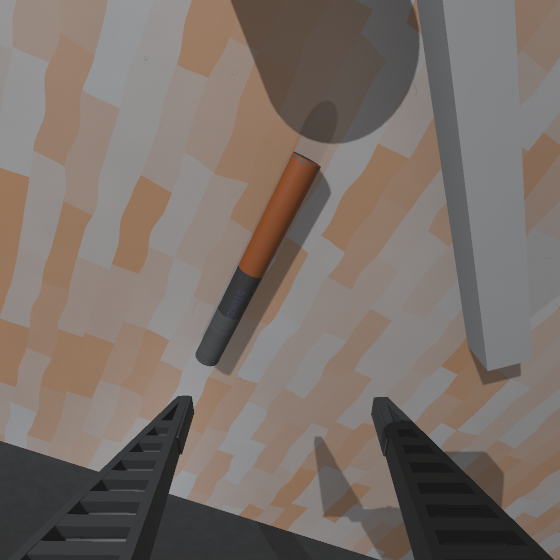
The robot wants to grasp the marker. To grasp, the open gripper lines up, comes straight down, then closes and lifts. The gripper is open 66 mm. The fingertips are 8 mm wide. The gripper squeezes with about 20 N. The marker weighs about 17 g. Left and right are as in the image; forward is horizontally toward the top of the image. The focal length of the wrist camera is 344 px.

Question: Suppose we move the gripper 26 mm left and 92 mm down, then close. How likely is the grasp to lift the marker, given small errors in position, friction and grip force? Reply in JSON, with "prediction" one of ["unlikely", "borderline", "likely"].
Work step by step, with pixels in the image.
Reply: Open fingertips: (187, 288) and (294, 289)
Their height above the table: 5 mm
Way in: clear.
The fingers overlap it by 11 mm from their tips.
Width at the pads: 21 mm
Once gripped, the pads press on it about 5° from head-on.
Weight: about 17 g
Center of mass: (250, 272), 15 mm horizontally from the middle of where it's gripped
The pads can hold that.
Answer: {"prediction": "likely"}

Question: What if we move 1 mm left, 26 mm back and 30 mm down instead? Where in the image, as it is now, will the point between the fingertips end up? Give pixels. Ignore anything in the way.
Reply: (281, 397)

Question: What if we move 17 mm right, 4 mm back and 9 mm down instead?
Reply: (325, 394)

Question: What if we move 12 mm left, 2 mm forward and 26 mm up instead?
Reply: (241, 466)

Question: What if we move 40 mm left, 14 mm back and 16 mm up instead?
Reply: (166, 470)

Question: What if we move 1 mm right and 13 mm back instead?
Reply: (283, 429)

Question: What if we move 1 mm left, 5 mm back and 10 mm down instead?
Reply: (281, 395)

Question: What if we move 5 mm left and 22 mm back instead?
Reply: (269, 445)

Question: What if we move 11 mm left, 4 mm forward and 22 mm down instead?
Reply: (256, 358)
